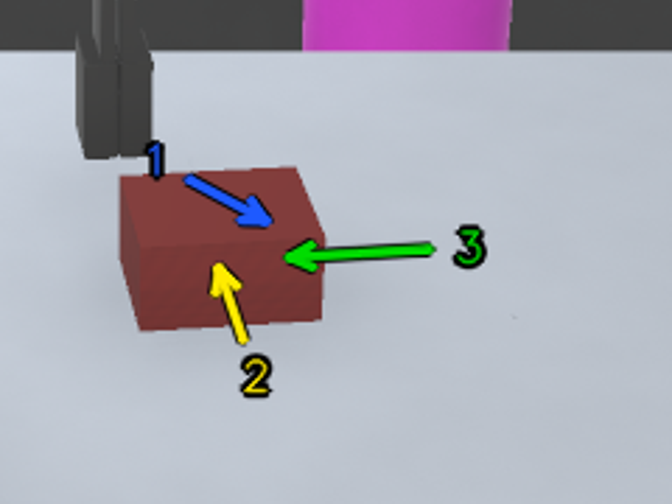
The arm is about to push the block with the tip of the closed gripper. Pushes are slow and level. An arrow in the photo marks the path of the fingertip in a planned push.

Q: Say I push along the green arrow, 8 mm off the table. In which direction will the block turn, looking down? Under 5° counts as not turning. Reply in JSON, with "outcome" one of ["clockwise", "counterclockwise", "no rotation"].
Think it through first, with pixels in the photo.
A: The push goes from [429, 249] to [290, 257].
In the photo, it goes mostly left.
The center of mass is at [219, 247]. Projected to the push's height, it's at [219, 260].
The push's line passes through the center of mass.
Pushing left, through the center of mass, slides it with almost no turn.
Answer: {"outcome": "no rotation"}
